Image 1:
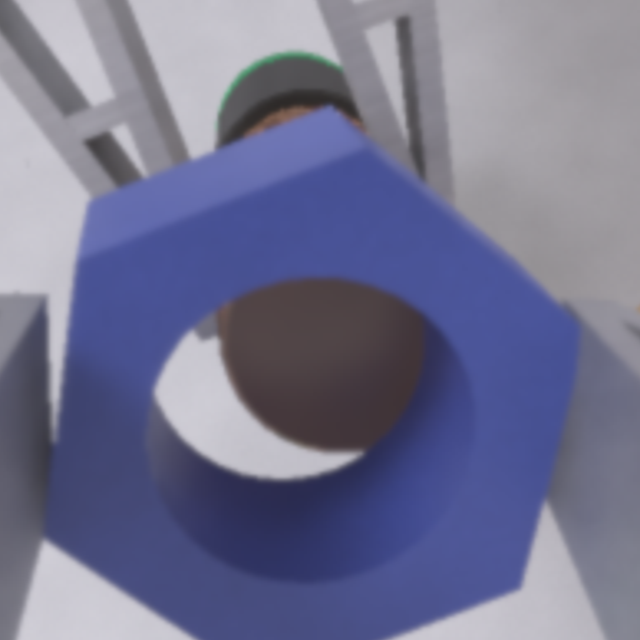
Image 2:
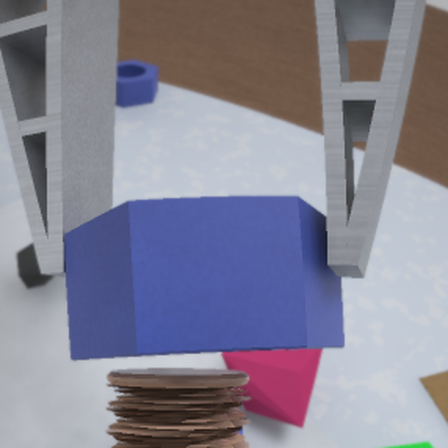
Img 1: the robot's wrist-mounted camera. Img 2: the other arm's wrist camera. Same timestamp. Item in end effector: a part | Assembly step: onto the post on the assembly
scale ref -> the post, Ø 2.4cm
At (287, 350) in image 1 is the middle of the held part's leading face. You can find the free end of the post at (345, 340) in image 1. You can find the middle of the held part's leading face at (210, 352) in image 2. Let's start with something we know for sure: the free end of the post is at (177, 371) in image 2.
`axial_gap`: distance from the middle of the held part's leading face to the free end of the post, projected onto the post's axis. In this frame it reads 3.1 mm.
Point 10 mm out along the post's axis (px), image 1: (354, 377)
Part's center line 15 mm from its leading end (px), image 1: (305, 411)
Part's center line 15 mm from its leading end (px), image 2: (204, 258)
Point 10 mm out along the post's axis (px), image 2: (178, 309)
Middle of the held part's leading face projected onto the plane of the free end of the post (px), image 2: (210, 371)
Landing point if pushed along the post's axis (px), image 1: (286, 339)
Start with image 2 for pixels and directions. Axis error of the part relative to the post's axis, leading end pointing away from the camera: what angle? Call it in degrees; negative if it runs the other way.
-2
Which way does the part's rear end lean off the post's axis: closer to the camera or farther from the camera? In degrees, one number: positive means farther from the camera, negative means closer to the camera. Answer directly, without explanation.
+2
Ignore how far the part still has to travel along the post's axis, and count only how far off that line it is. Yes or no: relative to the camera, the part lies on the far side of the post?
No
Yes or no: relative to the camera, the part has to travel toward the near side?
No
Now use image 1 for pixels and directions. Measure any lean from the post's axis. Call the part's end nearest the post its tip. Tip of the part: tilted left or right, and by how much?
Left by 4°
